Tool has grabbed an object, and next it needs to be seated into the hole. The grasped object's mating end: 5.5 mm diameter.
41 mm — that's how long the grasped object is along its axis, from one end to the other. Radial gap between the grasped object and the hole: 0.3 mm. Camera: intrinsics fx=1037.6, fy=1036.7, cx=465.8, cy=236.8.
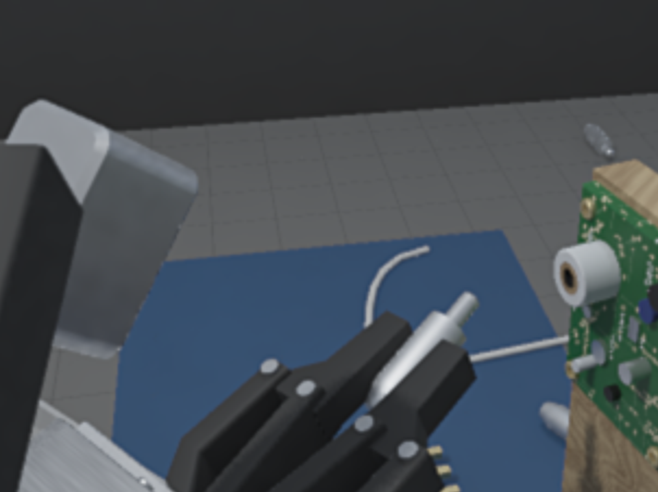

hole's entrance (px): [568, 278]
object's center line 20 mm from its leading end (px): [427, 351]
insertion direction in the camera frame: [0.89, -0.21, 0.40]
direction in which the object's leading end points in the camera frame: [0.60, -0.70, 0.39]
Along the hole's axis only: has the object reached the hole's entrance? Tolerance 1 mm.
no
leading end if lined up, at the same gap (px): [472, 303]
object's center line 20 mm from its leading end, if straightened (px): [406, 315]
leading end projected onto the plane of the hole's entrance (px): [569, 272]
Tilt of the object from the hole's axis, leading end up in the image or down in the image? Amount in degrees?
up, 32.7°
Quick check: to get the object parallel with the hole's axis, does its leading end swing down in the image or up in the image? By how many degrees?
down, 32.7°
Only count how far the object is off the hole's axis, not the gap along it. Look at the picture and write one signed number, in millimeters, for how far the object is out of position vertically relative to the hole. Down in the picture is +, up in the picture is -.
-1.6 mm
